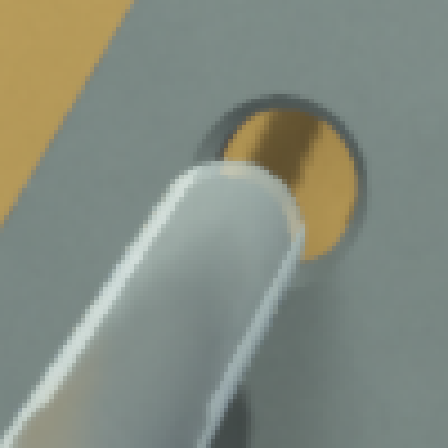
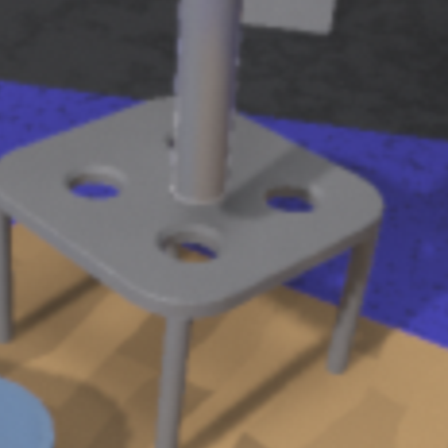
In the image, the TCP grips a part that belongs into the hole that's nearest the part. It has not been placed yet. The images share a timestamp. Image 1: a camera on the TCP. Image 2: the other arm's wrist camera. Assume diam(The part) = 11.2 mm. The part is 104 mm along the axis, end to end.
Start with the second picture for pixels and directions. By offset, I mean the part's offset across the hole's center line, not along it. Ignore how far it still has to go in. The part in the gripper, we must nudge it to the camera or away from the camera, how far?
To the camera, 0.8 mm.

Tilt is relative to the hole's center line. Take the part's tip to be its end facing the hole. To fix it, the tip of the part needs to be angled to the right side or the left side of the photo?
It needs to be angled to the left side.

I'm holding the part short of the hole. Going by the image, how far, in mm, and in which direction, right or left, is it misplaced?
0.6 mm, right

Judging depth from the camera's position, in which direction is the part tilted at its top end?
Away from the camera's position

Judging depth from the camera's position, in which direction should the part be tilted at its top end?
Toward the camera's position

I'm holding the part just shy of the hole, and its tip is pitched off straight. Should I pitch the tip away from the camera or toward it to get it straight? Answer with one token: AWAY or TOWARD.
AWAY
